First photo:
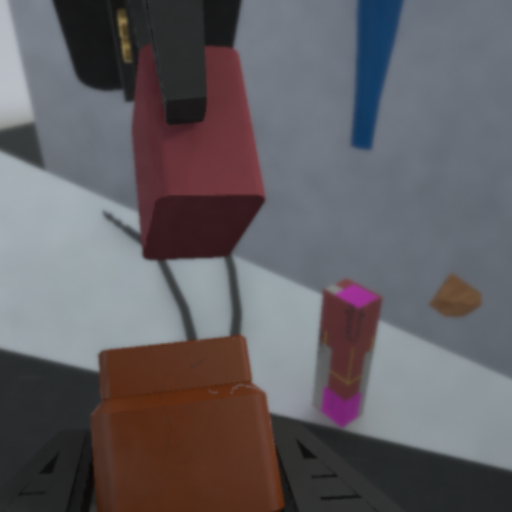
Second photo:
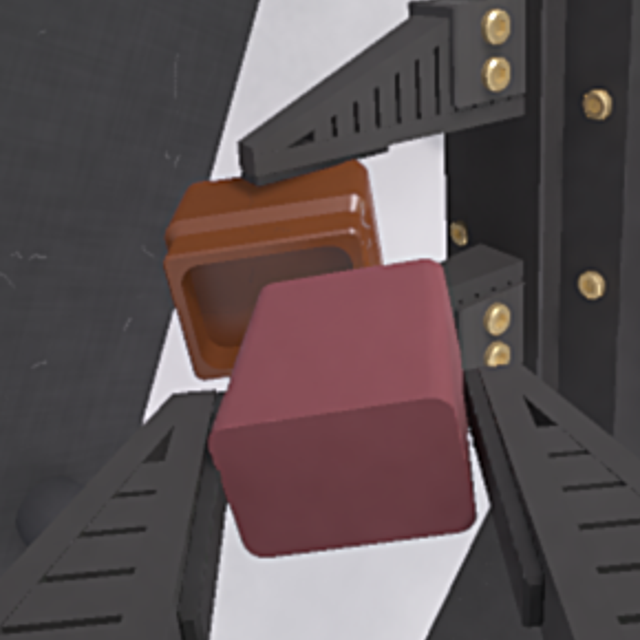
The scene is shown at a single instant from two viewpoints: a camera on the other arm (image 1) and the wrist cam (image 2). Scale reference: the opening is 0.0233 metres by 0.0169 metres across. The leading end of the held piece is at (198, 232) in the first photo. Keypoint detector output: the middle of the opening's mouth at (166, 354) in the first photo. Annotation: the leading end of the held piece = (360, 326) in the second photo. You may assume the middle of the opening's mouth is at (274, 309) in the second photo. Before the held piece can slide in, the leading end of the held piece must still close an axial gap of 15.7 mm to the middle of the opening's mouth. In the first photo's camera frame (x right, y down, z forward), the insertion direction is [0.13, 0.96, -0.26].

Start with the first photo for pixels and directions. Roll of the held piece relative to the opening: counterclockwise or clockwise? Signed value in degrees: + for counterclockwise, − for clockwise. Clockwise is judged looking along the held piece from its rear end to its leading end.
3.3
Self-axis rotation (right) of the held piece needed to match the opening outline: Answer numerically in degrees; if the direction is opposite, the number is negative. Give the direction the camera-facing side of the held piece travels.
-3.3
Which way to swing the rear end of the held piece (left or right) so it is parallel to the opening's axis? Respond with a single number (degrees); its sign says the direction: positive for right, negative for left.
-0.6
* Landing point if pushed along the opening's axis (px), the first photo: (212, 338)
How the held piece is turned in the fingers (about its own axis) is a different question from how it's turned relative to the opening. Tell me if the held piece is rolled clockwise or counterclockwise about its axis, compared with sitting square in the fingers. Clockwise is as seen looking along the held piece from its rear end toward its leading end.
Counterclockwise
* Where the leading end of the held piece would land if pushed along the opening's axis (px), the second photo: (359, 261)
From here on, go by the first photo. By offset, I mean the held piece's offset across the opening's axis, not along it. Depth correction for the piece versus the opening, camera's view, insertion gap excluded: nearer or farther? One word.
farther
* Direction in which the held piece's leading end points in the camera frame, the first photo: [0.12, 0.94, -0.33]
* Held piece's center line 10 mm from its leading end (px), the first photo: (190, 172)
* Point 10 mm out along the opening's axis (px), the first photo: (159, 294)
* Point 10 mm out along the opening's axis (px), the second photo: (267, 352)
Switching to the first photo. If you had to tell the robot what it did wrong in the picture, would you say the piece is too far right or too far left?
I'd say it's too far right.
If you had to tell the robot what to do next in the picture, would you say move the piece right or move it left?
I'd say move it left.
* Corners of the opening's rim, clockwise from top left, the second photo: (176, 268), (348, 242), (368, 348), (204, 372)
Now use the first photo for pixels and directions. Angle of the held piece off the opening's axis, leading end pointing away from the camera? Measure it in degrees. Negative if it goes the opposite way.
-3.9
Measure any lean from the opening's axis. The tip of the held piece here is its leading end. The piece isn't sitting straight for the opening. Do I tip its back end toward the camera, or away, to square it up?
Toward
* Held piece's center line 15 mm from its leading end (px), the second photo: (351, 411)
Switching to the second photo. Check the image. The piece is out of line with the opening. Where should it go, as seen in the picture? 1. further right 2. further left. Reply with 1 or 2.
2
